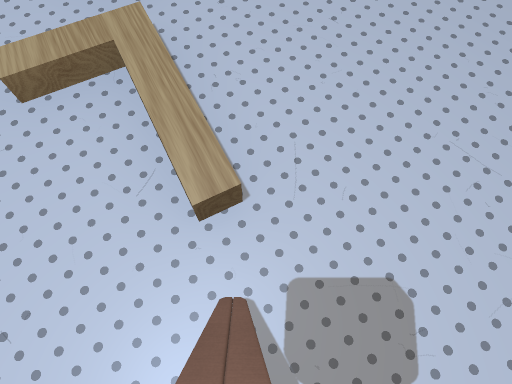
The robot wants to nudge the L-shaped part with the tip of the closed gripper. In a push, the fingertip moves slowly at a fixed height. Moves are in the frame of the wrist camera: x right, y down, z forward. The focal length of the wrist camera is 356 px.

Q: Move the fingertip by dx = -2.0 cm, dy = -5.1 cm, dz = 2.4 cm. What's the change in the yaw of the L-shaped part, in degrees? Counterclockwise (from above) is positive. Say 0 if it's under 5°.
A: 0

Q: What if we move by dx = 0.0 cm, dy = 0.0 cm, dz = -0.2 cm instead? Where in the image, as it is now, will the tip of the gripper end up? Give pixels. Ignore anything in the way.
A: (232, 302)

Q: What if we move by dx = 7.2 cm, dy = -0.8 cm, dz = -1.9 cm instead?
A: (425, 293)

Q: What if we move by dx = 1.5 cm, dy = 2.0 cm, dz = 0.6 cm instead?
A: (268, 341)
